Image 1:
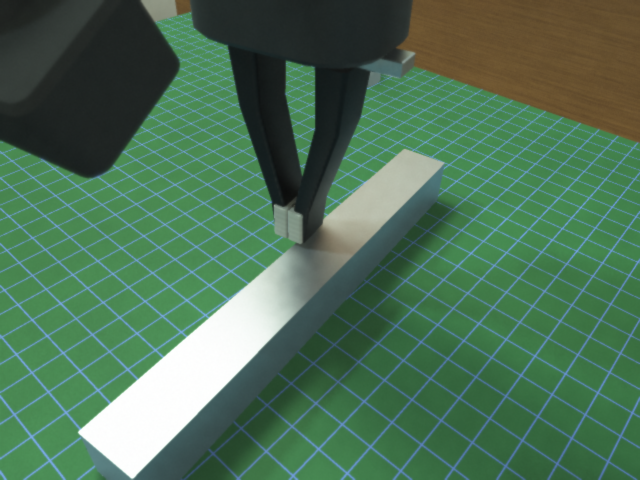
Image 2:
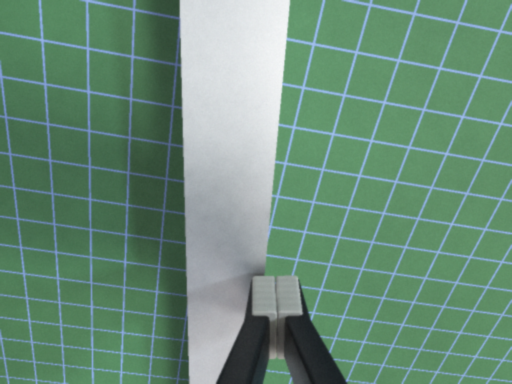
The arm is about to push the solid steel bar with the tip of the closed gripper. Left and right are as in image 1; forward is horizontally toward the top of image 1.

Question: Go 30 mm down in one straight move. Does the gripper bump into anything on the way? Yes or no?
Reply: Yes
